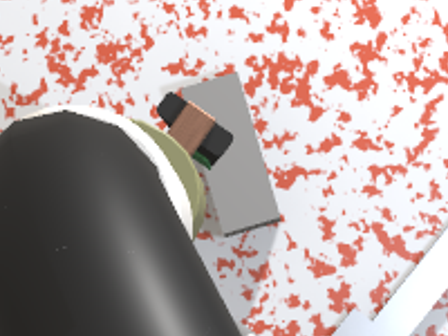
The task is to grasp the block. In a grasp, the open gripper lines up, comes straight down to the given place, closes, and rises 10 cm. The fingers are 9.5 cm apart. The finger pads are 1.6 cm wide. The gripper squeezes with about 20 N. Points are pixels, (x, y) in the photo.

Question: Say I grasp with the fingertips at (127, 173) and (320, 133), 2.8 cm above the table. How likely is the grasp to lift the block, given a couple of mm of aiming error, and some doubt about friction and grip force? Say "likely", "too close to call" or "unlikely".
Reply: too close to call
